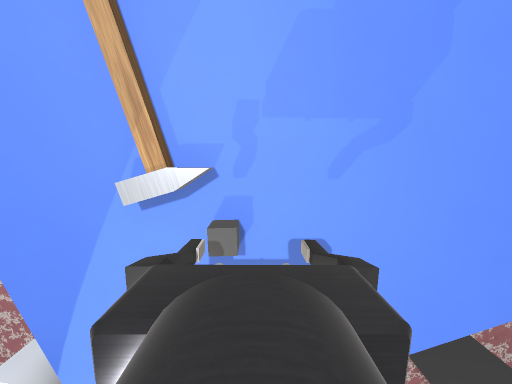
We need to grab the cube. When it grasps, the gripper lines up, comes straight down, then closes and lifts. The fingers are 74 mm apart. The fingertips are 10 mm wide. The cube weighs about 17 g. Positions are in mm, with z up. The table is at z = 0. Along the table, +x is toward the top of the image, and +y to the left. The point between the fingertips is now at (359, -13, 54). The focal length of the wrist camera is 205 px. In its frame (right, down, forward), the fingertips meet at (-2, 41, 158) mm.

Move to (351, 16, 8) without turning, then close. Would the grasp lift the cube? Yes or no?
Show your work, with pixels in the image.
Open fingertips: (187, 234) and (261, 234)
Their height above the table: 8 mm
Way in: clear.
The fingers overlap it by 19 mm from their tips.
Width at the pads: 26 mm
Once gripped, the pads press on it head-on.
Weight: about 17 g
Center of mass: (224, 237), 1 mm horizontally from the middle of where it's gripped
The pads can hold that.
Answer: Yes

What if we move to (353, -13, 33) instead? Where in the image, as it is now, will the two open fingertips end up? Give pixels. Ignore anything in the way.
(211, 242) and (295, 242)

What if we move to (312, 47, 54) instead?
(132, 301) and (225, 301)
